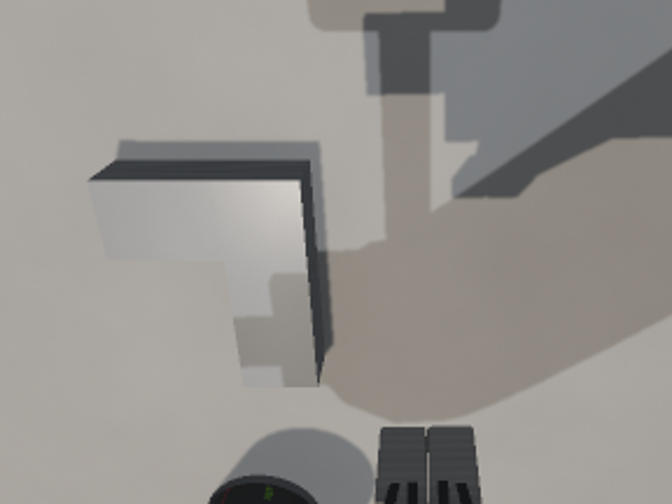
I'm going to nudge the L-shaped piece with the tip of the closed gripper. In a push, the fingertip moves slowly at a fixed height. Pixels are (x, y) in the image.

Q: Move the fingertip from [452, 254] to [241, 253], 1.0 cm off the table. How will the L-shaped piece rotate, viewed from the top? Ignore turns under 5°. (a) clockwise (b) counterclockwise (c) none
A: c
